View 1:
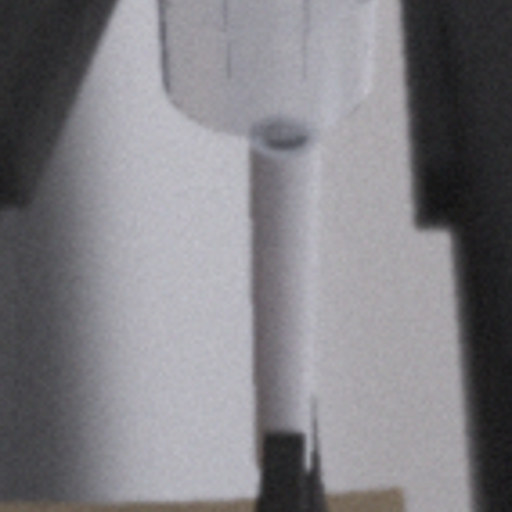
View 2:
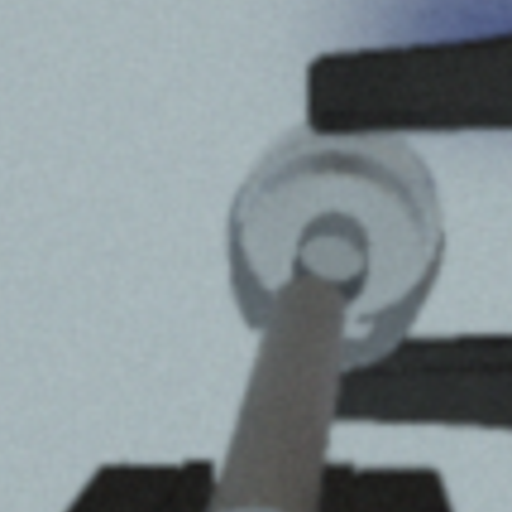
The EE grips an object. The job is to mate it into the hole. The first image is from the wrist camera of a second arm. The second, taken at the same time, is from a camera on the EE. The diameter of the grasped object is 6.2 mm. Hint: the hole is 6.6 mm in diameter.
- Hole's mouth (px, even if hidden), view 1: (267, 75)
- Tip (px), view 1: (283, 135)
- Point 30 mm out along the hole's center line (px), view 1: (268, 312)
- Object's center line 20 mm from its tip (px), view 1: (283, 287)
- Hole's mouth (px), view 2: (329, 273)
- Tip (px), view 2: (308, 311)
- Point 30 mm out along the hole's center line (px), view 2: (309, 377)
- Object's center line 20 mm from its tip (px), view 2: (292, 385)
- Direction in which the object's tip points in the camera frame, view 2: [0.11, -0.24, 0.96]
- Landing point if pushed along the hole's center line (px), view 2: (313, 288)
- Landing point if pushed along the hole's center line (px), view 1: (284, 66)
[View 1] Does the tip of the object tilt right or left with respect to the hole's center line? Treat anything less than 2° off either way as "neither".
neither
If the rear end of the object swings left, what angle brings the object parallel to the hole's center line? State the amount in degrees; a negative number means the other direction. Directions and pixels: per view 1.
0
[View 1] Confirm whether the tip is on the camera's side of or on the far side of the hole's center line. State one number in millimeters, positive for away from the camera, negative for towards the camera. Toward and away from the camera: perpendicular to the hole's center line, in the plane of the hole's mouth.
1
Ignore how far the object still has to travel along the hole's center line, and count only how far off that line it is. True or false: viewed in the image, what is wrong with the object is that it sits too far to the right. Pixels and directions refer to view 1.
True
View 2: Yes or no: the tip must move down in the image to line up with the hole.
No
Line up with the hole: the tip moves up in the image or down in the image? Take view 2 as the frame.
Up
